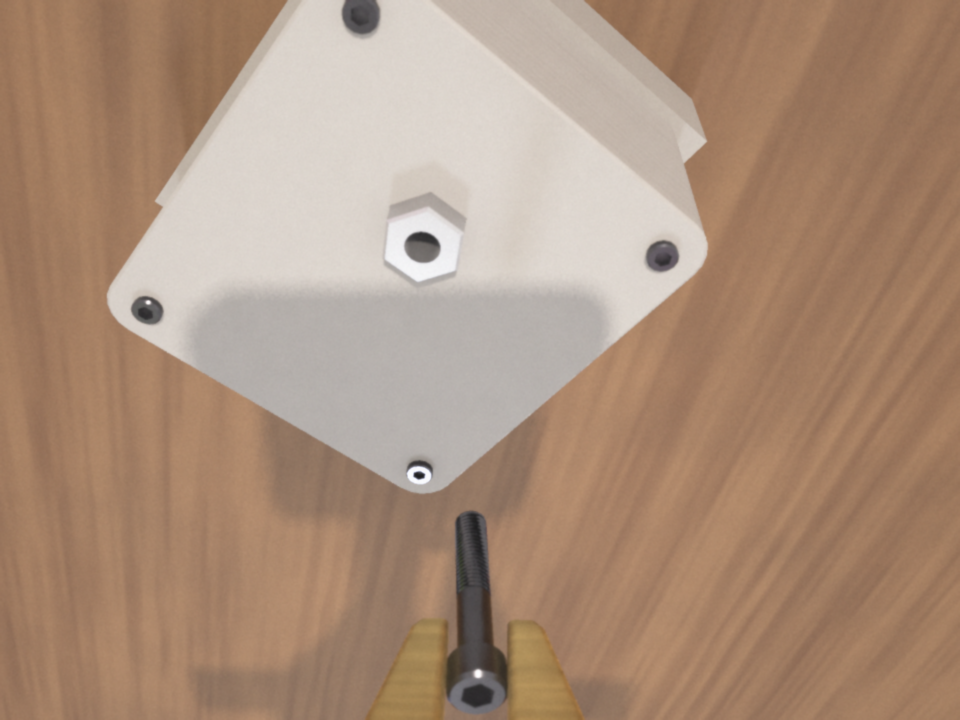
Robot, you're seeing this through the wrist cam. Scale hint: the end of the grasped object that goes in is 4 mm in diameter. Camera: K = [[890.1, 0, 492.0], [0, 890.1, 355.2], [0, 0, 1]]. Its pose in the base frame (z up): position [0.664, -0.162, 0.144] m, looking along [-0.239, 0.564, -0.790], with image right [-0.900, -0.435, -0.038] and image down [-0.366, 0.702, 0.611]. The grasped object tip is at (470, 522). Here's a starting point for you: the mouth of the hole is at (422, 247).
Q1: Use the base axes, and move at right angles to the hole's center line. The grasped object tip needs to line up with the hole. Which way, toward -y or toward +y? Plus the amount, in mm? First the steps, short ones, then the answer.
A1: Move to the right ≈ -9.9 mm, along [-0.95, -0.32, 0.00]
Move further from the camera ≈ -27.7 mm, along [-0.32, 0.95, 0.00]
y: -9.9 × -0.32 + -27.7 × 0.95 = -23.1 mm
Answer: -y, 23.1 mm
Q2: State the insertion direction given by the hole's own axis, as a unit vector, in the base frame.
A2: [0.00, 0.00, -1.00]
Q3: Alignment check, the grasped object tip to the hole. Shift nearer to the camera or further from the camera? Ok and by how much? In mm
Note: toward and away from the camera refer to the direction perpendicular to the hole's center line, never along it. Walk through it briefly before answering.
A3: Tip at (470, 522), hole at (422, 247)
Gap along the axis ≈ 17.5 mm
Pushed straight in, it lands at (477, 426)
Its miss has a component of 170.1 px further from the camera
Scale that way ≈ 6.14 px/mm
Offset = 170.1 / 6.14 = 27.7 mm
Answer: Nearer, 27.7 mm
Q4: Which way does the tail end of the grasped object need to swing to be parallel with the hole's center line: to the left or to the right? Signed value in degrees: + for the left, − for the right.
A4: 4
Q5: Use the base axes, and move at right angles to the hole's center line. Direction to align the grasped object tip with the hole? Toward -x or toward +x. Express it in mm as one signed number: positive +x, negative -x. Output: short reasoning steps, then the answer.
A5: Move to the right ≈ -9.9 mm, along [-0.95, -0.32, 0.00]
Move further from the camera ≈ -27.7 mm, along [-0.32, 0.95, 0.00]
x: -9.9 × -0.95 + -27.7 × -0.32 = 18.3 mm
Answer: 18.3
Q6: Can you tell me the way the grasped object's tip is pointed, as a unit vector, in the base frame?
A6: [0.01, 0.17, -0.99]
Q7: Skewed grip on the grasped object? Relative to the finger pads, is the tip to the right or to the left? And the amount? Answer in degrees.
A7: Left, 3°
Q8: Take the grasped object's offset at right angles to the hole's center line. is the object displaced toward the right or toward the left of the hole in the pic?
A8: toward the right
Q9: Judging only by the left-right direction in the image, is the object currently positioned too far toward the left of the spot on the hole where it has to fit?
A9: No
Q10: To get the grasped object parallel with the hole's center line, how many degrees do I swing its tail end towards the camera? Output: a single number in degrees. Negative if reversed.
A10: -9
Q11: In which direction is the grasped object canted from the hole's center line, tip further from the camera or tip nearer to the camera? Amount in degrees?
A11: Further, 9°
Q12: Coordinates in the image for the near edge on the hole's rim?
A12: (423, 231)
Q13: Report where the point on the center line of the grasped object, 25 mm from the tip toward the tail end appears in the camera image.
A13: (477, 686)
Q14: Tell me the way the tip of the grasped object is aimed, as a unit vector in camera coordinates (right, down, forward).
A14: [-0.05, -0.49, 0.87]
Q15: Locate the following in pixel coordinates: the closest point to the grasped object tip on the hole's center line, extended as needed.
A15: (405, 334)
